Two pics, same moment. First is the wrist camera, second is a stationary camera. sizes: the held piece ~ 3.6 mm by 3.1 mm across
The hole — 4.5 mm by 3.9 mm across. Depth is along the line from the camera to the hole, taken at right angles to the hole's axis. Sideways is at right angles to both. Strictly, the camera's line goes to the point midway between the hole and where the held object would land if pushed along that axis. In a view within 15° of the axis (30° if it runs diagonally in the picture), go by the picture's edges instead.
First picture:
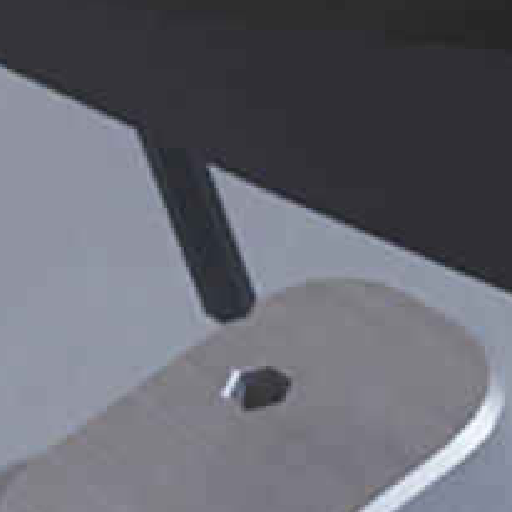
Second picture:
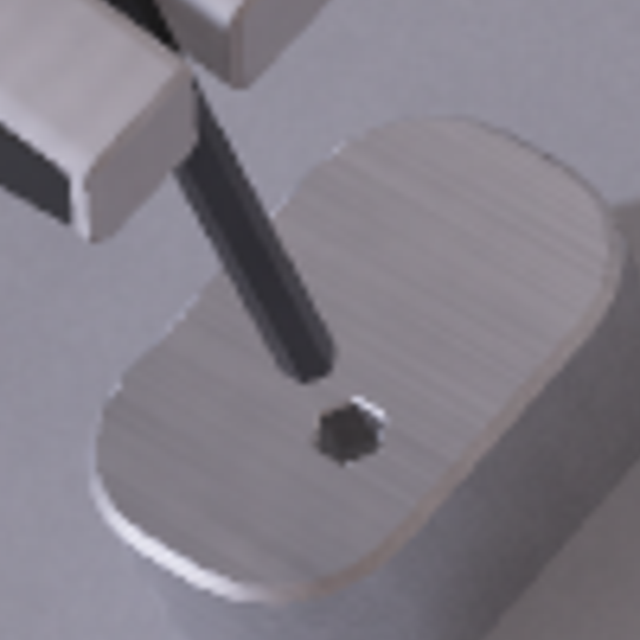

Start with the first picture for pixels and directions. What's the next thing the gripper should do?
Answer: It's lined up and straight, so push it straight in.
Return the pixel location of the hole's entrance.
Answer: (259, 385)
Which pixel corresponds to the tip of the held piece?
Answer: (231, 308)
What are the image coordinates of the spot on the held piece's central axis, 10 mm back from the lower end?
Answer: (190, 196)
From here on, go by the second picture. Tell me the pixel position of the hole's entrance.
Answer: (348, 431)
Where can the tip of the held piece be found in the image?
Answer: (309, 361)
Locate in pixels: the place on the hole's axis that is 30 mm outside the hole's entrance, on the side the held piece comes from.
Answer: (192, 138)
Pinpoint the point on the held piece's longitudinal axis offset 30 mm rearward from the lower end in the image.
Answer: (146, 56)
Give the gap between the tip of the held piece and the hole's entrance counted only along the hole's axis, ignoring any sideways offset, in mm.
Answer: 7.4 mm
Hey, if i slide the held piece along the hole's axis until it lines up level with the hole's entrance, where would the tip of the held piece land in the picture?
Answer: (346, 429)
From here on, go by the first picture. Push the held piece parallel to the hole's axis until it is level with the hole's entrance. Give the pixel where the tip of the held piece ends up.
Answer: (260, 387)
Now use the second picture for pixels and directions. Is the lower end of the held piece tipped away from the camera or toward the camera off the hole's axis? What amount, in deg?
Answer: 0°
